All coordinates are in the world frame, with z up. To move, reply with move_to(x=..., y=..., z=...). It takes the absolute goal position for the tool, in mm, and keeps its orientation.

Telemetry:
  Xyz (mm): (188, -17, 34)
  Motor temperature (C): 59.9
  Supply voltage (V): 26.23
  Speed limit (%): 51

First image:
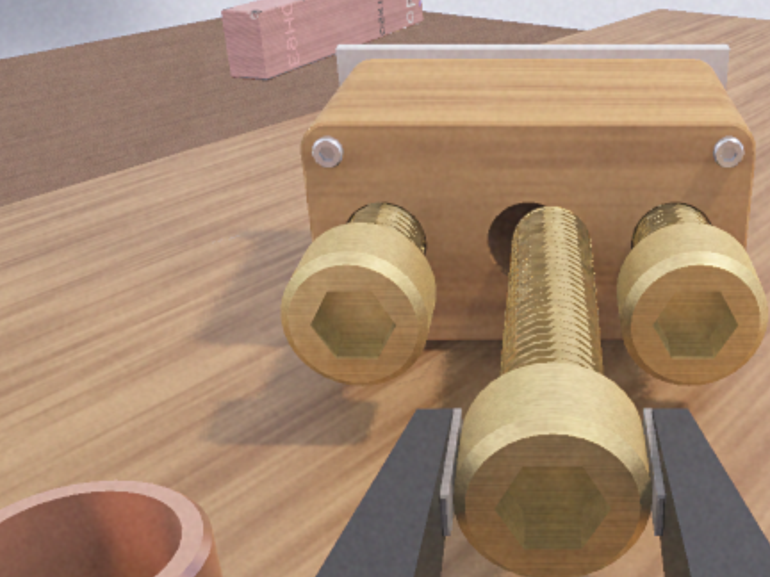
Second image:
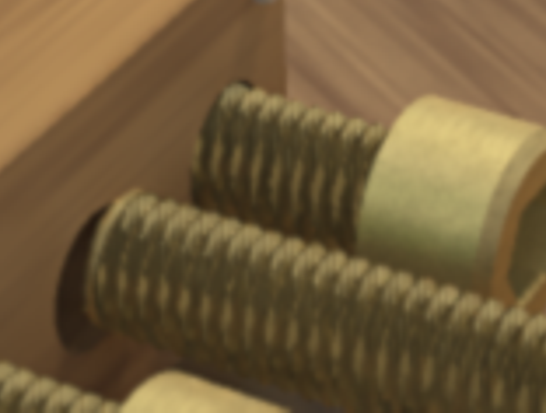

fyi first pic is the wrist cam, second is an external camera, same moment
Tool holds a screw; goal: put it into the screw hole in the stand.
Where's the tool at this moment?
(188, -17, 34)

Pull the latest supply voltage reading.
26.23 V
